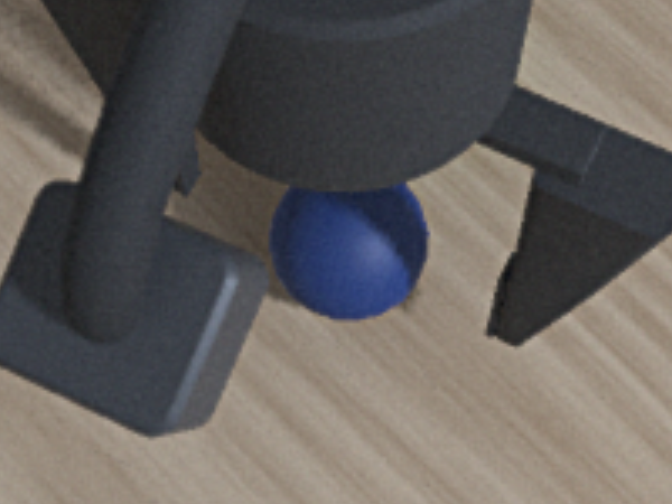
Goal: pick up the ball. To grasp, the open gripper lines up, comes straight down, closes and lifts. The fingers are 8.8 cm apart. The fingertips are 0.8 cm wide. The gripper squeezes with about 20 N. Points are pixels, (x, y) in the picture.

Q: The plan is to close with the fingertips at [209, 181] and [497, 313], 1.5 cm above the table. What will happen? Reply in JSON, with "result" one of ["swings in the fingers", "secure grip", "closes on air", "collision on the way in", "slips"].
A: {"result": "secure grip"}
